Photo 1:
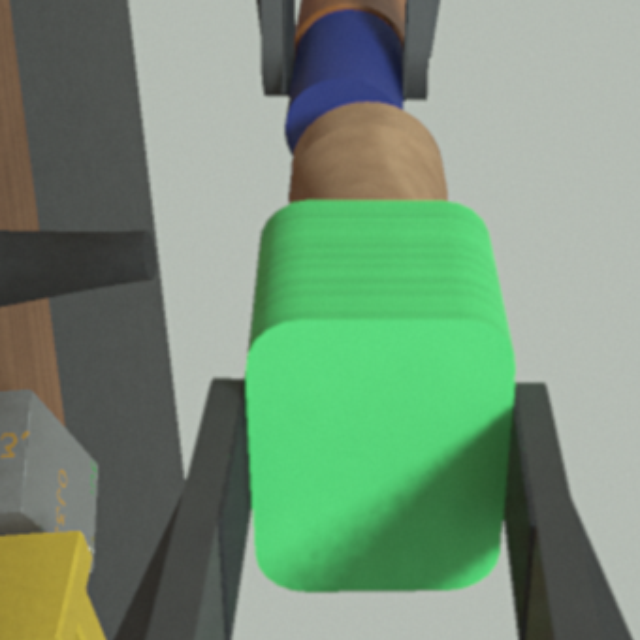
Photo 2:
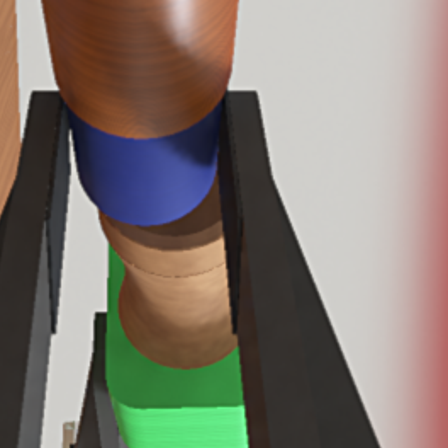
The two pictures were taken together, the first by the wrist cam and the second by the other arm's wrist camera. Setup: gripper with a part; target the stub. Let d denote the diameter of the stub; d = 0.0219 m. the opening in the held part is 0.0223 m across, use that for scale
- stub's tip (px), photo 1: [343, 133]
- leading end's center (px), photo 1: [367, 172]
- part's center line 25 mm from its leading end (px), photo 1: [370, 240]
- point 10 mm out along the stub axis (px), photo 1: [341, 160]
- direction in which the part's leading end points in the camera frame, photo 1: [-0.04, -0.53, 0.85]
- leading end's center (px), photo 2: [174, 174]
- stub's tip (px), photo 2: [146, 159]
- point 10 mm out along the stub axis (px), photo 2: [147, 185]
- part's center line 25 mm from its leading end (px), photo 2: [180, 241]
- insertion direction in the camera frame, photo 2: [-0.02, -0.51, -0.86]
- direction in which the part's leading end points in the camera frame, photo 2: [-0.06, -0.57, -0.82]
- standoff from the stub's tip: 10.5 mm
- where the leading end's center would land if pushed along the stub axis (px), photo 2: [175, 146]
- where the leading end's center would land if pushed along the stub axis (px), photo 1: [368, 144]
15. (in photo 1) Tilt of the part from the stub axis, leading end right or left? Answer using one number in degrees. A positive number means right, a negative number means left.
-2
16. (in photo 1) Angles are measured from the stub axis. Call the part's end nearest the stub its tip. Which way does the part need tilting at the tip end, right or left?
Right
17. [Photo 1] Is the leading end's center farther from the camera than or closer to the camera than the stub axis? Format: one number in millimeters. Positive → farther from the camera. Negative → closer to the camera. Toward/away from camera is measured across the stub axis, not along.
1.9
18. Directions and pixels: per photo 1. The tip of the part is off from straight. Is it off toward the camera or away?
away
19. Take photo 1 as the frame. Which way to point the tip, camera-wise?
Toward the camera.
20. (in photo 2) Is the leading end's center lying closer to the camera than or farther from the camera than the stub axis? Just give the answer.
farther
